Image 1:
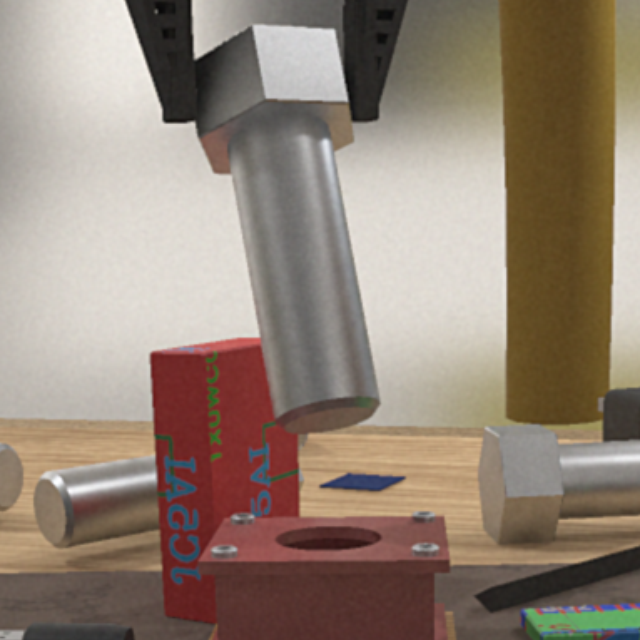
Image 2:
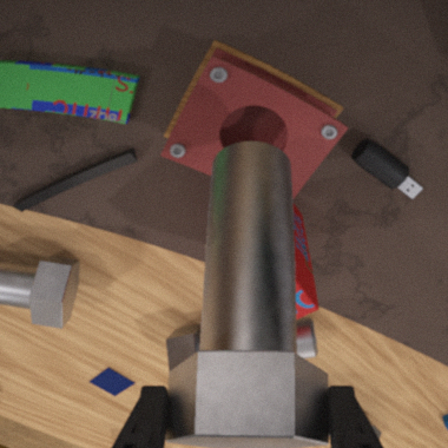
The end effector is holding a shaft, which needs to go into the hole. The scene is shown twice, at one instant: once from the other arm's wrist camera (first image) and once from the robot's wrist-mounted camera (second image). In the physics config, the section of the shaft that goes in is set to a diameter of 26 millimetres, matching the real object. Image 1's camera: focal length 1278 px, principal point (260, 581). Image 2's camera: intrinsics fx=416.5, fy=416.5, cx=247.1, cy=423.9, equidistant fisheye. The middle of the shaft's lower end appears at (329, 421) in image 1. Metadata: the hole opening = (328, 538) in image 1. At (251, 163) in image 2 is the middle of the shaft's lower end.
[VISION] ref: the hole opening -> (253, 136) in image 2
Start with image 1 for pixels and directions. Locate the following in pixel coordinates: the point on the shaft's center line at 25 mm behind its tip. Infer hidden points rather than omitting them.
(311, 322)

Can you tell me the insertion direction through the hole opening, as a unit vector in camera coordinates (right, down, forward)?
[0.04, 0.96, 0.26]

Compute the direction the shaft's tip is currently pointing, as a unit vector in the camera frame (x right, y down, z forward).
[0.17, 0.98, -0.12]

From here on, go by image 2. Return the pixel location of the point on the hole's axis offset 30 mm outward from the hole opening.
(254, 165)

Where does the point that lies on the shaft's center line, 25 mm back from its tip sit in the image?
(250, 222)

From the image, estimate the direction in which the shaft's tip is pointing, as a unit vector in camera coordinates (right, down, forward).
[0.02, -0.99, 0.13]

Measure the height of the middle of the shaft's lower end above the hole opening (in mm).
28.9

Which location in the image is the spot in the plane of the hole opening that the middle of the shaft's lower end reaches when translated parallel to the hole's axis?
(251, 136)

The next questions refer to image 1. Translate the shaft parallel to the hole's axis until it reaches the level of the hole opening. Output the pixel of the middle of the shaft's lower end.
(331, 537)

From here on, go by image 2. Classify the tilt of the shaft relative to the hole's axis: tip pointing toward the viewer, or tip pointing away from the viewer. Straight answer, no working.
Toward

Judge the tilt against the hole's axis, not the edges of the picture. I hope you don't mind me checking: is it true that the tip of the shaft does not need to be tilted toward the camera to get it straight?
Yes

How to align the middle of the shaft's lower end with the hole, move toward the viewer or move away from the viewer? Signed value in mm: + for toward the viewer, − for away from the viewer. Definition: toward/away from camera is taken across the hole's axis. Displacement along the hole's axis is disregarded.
0.0

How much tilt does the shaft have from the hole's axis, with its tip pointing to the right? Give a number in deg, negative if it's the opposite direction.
2

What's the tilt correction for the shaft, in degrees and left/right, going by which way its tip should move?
2° left

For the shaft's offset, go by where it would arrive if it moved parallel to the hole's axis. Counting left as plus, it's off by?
0.9 mm

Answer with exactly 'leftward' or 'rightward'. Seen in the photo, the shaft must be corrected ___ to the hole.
rightward
